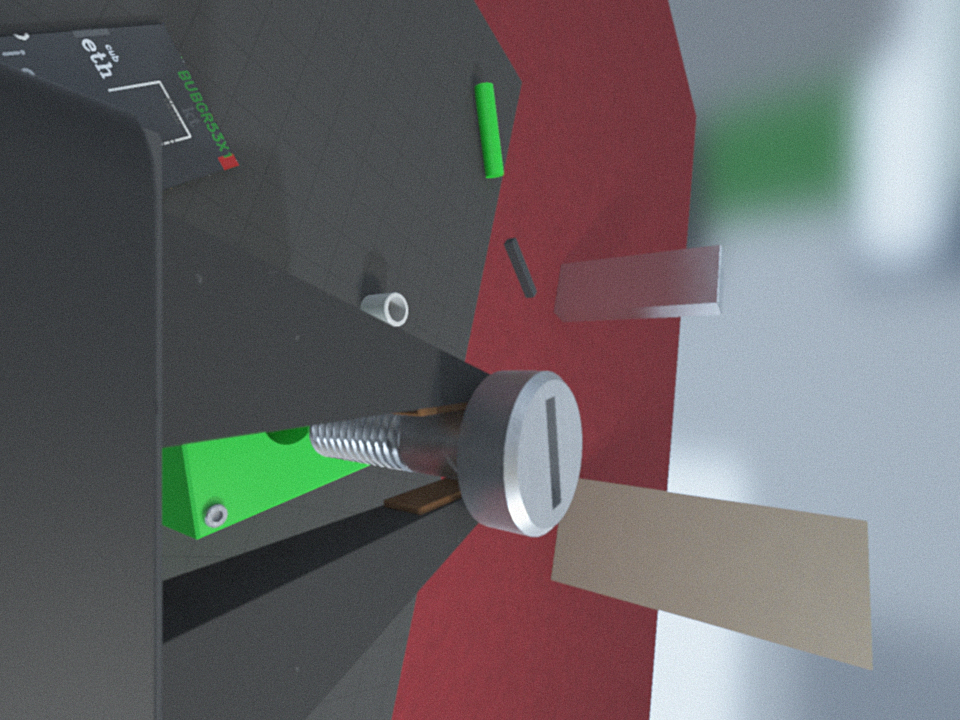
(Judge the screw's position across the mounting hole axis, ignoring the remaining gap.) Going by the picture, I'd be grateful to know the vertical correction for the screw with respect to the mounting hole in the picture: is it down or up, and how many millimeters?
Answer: Up, 2.5 mm
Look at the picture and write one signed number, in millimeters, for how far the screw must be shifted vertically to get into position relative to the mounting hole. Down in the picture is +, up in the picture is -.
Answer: -2.5 mm
